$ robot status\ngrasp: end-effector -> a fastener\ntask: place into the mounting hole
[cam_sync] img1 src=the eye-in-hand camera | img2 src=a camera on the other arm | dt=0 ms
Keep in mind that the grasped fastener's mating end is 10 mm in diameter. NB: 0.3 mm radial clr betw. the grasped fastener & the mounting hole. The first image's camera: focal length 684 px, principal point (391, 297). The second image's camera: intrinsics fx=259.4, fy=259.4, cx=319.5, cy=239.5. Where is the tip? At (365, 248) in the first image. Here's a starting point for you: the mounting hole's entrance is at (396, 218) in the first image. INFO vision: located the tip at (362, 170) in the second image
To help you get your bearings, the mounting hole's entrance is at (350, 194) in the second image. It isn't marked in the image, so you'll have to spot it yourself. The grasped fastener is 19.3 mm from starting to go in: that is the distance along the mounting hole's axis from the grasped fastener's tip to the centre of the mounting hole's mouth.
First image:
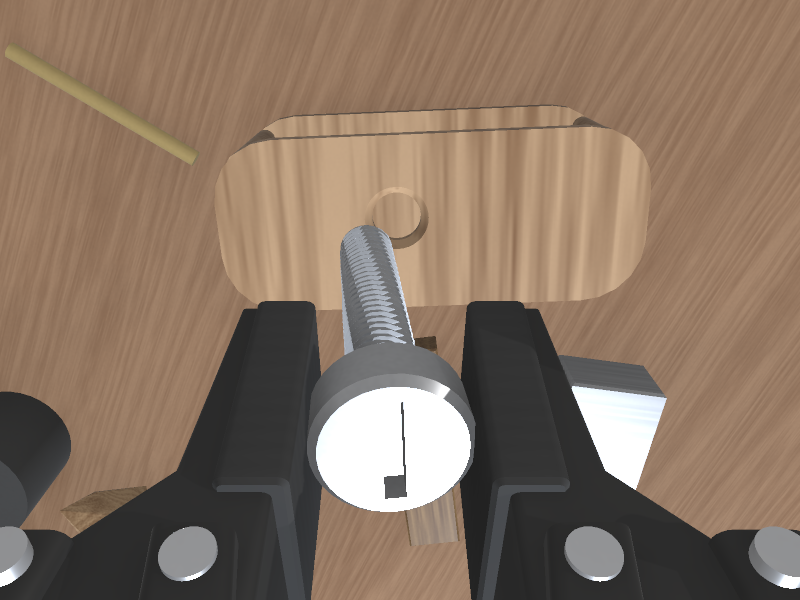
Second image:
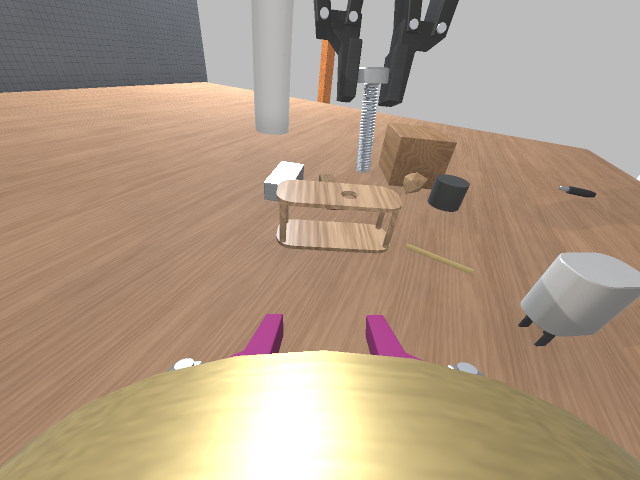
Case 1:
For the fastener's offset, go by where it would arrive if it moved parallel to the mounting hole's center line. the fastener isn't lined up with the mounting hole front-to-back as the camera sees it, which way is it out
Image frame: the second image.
back, away from the camera
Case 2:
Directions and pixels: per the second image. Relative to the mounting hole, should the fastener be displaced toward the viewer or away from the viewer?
Toward the viewer
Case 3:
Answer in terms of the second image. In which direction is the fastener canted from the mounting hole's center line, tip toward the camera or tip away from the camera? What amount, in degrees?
Toward, 3°
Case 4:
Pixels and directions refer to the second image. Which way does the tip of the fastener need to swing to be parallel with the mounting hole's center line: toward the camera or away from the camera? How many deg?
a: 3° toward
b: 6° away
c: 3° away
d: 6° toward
c
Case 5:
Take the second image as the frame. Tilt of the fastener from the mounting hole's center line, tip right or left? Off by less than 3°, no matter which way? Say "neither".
Right
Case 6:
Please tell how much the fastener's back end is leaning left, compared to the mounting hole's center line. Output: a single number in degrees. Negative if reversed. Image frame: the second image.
5
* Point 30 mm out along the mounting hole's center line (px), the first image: (398, 264)
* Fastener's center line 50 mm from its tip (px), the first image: (386, 398)
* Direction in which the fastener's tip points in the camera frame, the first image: [-0.08, -0.43, 0.90]
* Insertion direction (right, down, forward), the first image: [0.00, -0.38, 0.93]
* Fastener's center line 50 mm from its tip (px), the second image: (371, 88)
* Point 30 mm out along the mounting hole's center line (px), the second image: (357, 154)
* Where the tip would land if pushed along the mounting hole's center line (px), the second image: (357, 195)
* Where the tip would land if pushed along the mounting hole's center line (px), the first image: (368, 220)
